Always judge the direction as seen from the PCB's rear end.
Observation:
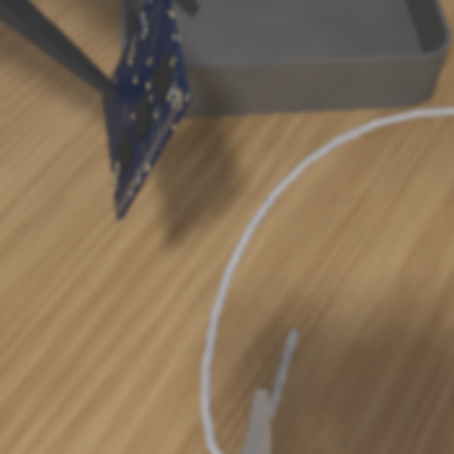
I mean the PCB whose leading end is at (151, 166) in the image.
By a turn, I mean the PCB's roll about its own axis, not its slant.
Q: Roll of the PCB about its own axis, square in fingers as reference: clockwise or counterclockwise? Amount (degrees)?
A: Clockwise, 15 degrees
